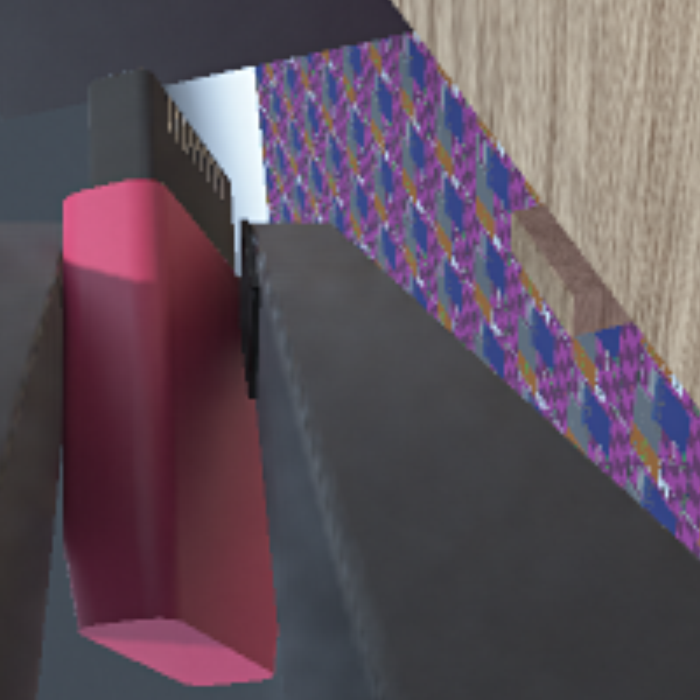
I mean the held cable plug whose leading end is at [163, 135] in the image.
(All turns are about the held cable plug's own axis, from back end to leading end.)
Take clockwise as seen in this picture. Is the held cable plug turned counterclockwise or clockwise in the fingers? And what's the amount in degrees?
Counterclockwise, 22 degrees
